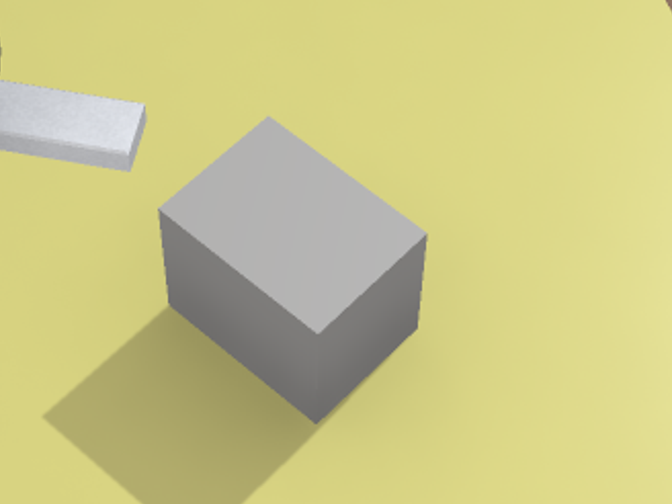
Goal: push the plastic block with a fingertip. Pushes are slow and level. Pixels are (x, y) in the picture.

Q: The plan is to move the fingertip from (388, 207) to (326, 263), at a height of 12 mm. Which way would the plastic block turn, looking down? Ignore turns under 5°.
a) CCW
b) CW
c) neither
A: c
